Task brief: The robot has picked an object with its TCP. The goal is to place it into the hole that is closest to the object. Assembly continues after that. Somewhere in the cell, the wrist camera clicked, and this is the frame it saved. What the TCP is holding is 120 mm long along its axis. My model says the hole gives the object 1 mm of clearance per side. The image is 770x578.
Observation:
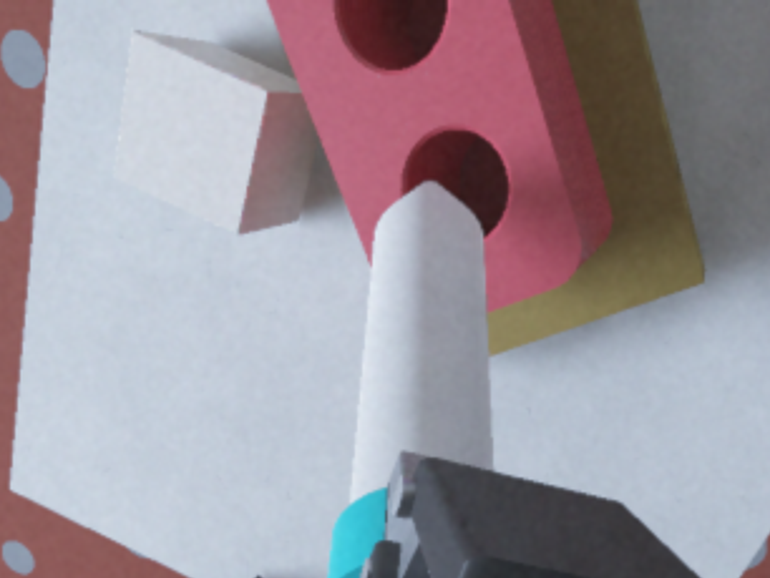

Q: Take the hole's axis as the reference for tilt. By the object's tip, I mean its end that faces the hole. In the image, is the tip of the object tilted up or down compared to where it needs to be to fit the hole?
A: up

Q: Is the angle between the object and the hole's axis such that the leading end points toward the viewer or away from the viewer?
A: Away

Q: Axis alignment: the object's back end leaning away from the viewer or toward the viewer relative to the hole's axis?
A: Toward

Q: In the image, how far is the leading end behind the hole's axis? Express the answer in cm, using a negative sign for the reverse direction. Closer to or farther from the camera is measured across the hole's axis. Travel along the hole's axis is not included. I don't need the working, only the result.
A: +0.35

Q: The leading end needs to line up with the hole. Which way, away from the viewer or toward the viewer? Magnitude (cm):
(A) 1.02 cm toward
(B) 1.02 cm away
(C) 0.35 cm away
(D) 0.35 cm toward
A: D

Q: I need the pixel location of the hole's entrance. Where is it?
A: (455, 189)

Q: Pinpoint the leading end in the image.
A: (430, 193)

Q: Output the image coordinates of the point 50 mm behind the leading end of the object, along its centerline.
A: (427, 326)

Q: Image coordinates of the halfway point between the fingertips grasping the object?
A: (427, 559)

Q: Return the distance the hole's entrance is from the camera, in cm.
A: 22.9 cm

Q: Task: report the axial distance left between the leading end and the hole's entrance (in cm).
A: 0.97 cm

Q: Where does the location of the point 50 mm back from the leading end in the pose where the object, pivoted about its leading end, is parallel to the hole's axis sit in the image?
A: (353, 213)

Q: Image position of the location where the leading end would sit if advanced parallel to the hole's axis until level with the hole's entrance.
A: (441, 191)
